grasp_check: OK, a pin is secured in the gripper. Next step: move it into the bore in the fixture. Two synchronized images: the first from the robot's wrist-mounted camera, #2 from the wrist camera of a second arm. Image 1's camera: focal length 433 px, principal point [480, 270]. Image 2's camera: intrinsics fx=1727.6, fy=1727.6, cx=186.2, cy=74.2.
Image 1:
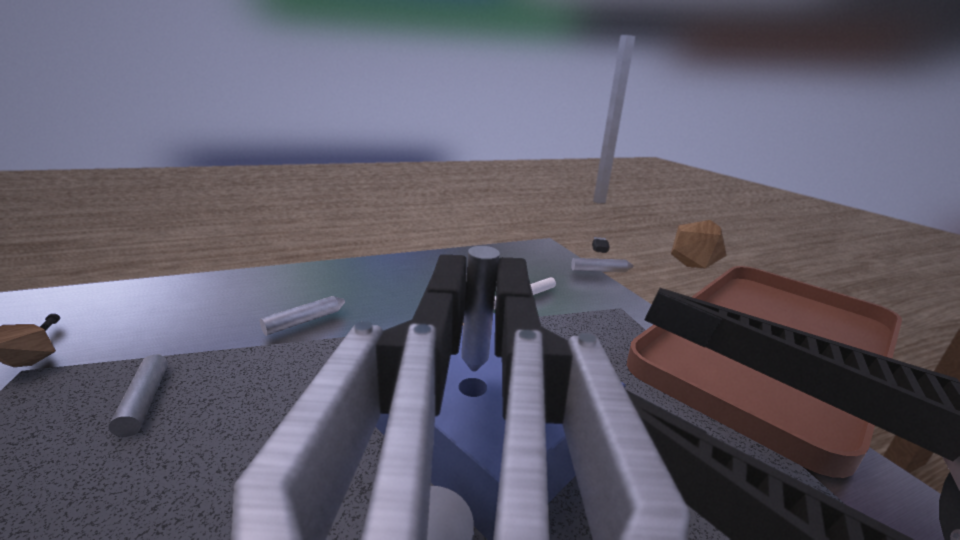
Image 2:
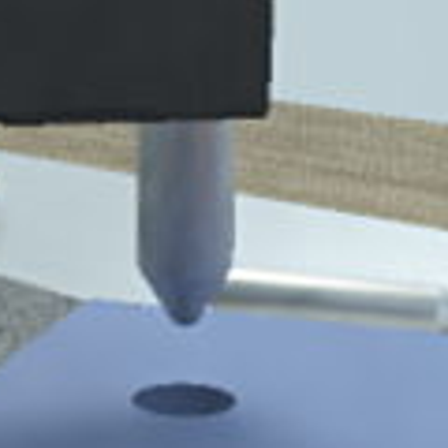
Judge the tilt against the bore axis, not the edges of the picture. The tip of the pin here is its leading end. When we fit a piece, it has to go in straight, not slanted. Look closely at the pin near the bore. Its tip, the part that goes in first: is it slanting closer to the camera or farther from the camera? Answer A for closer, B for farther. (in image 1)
B

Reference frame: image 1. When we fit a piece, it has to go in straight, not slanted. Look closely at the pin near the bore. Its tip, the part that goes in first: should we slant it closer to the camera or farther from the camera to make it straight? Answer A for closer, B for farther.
A
